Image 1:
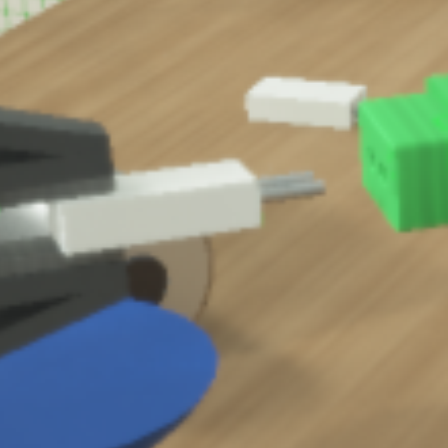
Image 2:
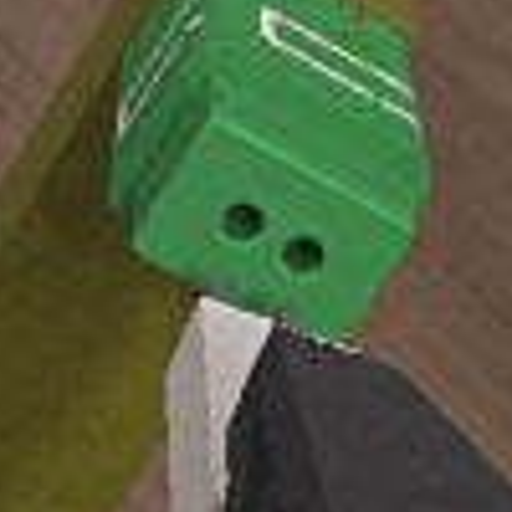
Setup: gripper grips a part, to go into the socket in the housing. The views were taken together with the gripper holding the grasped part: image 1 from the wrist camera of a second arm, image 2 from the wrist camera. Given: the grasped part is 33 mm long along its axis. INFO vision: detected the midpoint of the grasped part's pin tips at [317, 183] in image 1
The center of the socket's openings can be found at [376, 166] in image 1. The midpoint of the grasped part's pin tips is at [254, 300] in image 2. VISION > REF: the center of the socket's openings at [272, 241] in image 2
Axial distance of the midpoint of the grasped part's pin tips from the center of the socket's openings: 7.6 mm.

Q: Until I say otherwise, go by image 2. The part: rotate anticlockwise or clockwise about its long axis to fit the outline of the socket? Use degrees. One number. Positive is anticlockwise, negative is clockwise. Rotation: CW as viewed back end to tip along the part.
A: -8

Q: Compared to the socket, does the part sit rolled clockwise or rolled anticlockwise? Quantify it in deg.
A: 8° anticlockwise

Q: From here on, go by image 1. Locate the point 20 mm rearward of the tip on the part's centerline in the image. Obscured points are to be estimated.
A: [161, 204]

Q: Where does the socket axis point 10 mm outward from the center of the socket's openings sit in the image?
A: [300, 177]

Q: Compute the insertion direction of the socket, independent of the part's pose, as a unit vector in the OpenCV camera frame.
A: [0.91, -0.15, 0.38]

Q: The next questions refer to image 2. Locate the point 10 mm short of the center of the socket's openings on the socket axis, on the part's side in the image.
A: [275, 304]

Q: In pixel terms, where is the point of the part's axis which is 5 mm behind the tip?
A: [258, 334]

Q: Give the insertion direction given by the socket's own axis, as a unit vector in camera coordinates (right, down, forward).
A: [-0.01, -0.23, 0.97]

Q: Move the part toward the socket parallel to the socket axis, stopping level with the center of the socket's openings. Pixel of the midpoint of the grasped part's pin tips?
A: [252, 252]

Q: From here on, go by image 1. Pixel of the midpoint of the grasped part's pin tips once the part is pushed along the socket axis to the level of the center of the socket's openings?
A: [375, 174]
